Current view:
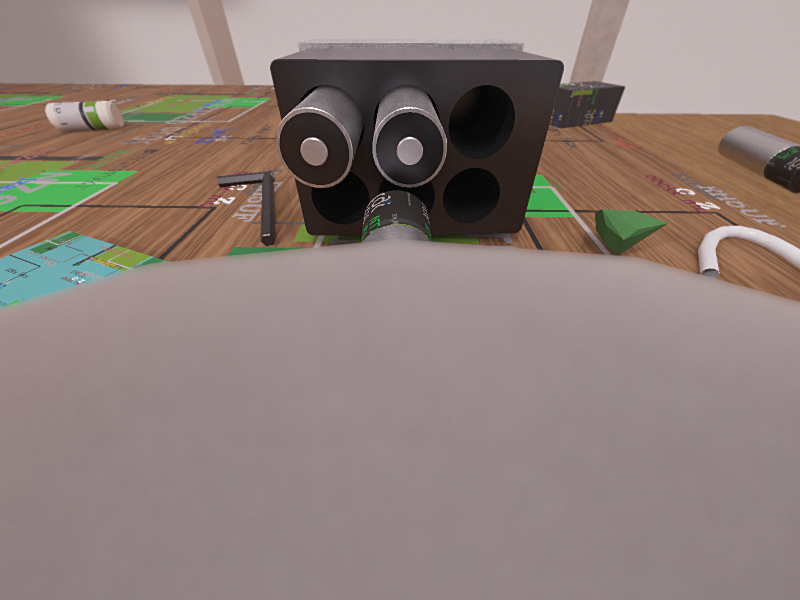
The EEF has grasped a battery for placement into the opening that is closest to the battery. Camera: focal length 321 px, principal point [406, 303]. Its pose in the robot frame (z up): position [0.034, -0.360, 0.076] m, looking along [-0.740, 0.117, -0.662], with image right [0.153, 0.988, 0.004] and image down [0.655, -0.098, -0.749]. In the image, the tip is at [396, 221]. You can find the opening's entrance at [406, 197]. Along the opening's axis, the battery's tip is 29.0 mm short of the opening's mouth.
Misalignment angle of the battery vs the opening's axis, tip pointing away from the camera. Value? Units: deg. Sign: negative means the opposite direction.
-1
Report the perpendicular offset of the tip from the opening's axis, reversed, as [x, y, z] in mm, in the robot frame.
[0.5, 4.1, -4.5]
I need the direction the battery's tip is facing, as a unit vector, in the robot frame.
[-0.99, 0.12, 0.02]
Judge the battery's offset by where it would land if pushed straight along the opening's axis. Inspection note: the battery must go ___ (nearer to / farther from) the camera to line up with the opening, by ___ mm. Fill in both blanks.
Farther from, 5 mm
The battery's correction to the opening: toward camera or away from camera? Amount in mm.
Away from camera, 5 mm.
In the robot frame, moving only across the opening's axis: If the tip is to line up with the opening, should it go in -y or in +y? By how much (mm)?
+y, 4 mm
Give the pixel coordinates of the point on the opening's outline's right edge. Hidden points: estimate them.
[435, 196]
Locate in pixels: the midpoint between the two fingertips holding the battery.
[399, 330]
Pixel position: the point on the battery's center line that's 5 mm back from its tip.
[396, 228]
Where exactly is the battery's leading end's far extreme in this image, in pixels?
[397, 248]
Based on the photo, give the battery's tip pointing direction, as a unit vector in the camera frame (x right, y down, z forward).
[-0.04, -0.68, 0.73]
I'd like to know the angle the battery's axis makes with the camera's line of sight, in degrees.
28°
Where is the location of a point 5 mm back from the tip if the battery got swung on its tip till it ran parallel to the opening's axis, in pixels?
[396, 228]
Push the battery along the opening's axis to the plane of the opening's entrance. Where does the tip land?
[395, 186]
